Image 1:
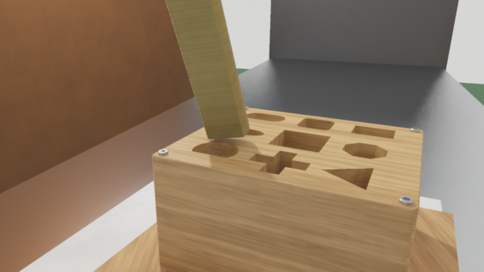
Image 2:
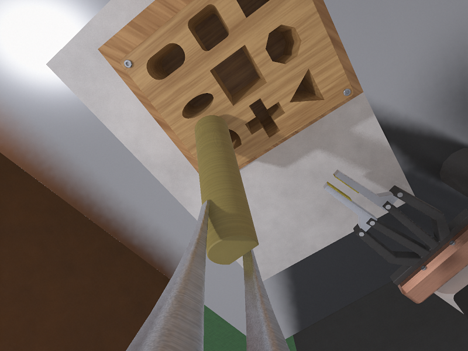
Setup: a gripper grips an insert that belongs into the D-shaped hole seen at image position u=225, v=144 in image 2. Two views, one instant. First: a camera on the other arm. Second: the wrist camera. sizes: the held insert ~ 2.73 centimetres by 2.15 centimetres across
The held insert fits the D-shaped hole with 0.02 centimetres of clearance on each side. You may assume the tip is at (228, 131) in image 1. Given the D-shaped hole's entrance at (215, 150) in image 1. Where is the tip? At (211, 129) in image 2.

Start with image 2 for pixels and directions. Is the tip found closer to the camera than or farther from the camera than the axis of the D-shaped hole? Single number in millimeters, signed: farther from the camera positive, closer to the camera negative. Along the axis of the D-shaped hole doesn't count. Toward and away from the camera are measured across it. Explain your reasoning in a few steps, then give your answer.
Image 2: tip at (211, 129), D-shaped hole at (225, 144)
Image 1: tip at (228, 131), D-shaped hole at (215, 150)
Let g be the gap along the axis, d the offset away from image 2's camera, and s the offset to the right in image 2
s ≈ -12.4 mm
In image 2 it looks -12.2 mm out along the axis: 0.32 g + 0.95 d + 0.08 s = -12.2
In image 1 it looks 11.6 mm out along the axis: 0.93 g - 0.14 d - 0.33 s = 11.6
Solving: g = 6.0 mm, d = -13.8 mm
Answer: -13.8
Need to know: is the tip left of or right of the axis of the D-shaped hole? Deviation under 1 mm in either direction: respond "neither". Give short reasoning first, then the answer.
Tip at (211, 129), D-shaped hole at (225, 144)
Gap along the axis ≈ 6.0 mm
Pushed straight in, it lands at (211, 127)
Its miss has a component of 14.7 px left
Scale that way ≈ 1.18 px/mm
Offset = 14.7 / 1.18 = 12.5 mm
Answer: Left
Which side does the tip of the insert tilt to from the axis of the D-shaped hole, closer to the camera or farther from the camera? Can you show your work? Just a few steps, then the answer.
Tip at (211, 129)
50 mm back along its center line: (218, 170)
If it were straight, that would be at (208, 150)
The difference has a component of 21.4 px farther from the camera
At about 1.4 px/mm, that's 21.4 / 1.4 = 15.3 mm
Its back end leans asin(15.3 / 50) = 18° that way, so its tip points closer to the camera
Answer: Closer
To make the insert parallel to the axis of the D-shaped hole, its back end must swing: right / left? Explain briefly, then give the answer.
Tip at (211, 129)
50 mm back along its center line: (218, 170)
If it were straight, that would be at (208, 150)
The difference has a component of 11.9 px right
At about 1.52 px/mm, that's 11.9 / 1.52 = 7.8 mm
Its back end leans asin(7.8 / 50) = 9° that way, so its tip points left
Answer: Left
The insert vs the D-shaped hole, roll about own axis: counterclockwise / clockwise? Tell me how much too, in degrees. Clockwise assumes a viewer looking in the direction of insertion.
Counterclockwise, 14°
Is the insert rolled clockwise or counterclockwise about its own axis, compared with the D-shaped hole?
Counterclockwise
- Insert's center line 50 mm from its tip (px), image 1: (208, 58)
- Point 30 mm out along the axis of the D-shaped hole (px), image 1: (214, 100)
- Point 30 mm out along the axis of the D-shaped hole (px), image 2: (225, 157)
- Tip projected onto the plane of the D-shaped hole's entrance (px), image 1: (228, 140)
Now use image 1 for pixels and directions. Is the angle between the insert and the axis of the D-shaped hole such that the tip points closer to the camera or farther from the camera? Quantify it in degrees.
Farther, 16°
